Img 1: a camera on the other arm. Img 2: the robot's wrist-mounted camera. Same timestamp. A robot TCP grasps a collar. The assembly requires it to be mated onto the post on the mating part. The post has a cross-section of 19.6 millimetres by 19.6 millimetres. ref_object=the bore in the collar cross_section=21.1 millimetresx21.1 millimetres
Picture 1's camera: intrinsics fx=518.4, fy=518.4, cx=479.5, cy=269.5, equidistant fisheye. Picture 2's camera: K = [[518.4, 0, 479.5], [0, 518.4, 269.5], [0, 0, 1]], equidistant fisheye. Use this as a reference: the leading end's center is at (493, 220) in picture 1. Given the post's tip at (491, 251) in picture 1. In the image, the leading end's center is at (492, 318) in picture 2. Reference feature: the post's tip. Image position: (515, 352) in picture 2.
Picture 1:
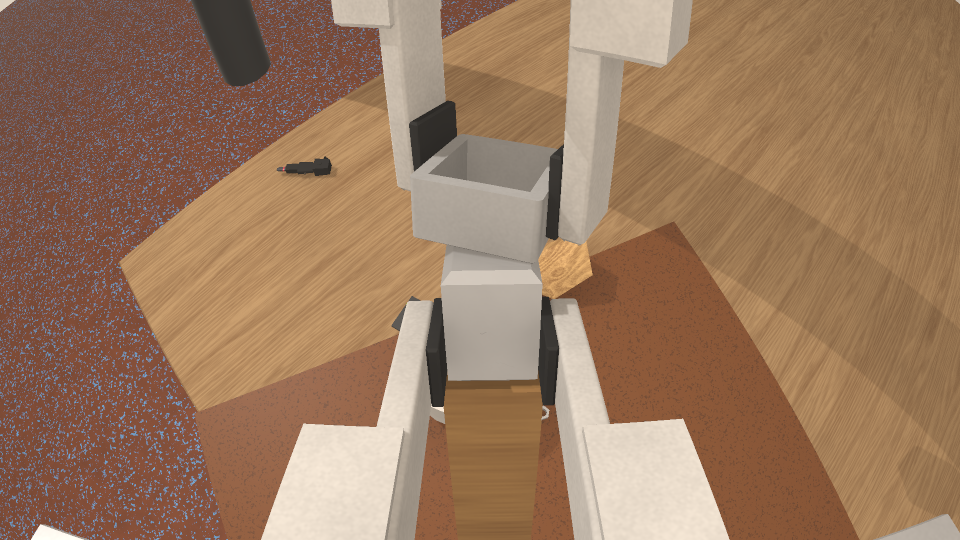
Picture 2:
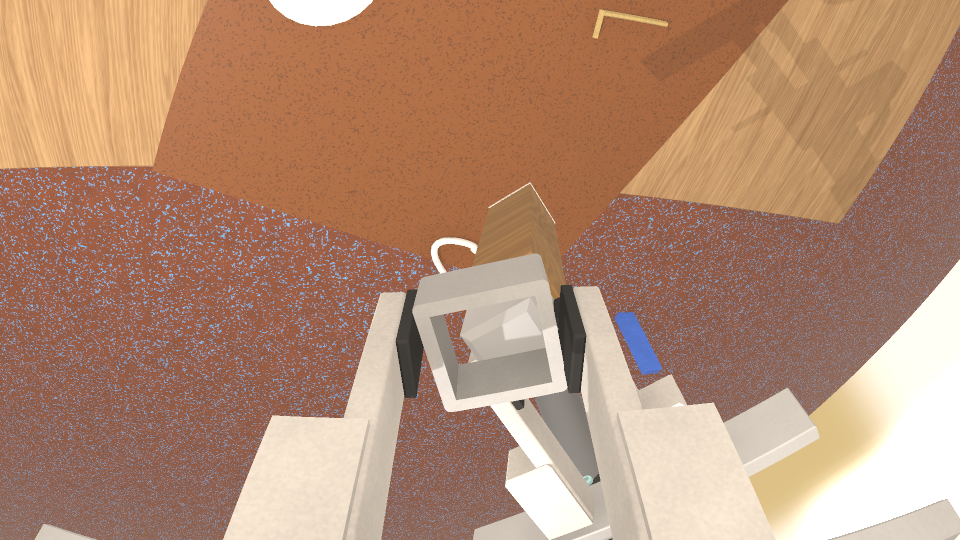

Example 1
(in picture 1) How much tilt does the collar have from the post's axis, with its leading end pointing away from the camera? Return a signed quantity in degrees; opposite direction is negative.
+4.8

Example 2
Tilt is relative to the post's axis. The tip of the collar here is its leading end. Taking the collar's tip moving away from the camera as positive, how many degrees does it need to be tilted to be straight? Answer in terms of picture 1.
-4.8°

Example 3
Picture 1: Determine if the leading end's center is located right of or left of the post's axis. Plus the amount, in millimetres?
Right, 0.6 mm

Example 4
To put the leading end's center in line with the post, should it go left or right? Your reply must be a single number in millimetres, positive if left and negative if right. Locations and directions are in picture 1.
+0.6

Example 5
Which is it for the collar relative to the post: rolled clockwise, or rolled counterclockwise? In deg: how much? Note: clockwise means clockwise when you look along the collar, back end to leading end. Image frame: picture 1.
Clockwise, 19.9°

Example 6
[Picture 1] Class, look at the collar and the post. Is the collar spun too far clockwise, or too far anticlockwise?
clockwise

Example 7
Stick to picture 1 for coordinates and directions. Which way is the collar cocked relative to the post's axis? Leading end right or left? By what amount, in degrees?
Left, 2.7°

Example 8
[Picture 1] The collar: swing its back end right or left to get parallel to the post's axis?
Left

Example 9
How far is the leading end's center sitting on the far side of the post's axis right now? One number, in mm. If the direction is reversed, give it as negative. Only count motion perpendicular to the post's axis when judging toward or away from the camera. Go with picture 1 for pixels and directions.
+11.1

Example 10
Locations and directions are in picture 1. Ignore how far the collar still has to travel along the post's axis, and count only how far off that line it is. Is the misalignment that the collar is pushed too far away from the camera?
Yes

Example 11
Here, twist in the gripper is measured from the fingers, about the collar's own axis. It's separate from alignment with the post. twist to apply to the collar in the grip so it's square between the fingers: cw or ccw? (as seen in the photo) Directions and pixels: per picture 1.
cw

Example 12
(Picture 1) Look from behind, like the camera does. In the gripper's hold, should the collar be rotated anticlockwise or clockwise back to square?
It should be rotated clockwise by 11.0 degrees.

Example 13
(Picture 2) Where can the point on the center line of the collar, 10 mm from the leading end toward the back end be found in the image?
(493, 341)

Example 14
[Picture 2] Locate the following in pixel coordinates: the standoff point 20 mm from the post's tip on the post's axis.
(512, 400)

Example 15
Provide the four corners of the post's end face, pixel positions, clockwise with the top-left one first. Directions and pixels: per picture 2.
(470, 341), (526, 311), (559, 361), (504, 389)

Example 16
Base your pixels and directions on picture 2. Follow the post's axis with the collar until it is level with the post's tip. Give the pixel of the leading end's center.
(492, 314)

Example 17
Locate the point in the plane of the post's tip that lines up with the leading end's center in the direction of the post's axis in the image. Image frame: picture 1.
(493, 227)

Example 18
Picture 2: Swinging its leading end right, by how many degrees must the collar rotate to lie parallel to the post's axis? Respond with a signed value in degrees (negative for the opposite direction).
+5.0

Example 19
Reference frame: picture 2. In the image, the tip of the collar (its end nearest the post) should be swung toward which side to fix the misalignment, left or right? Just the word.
right
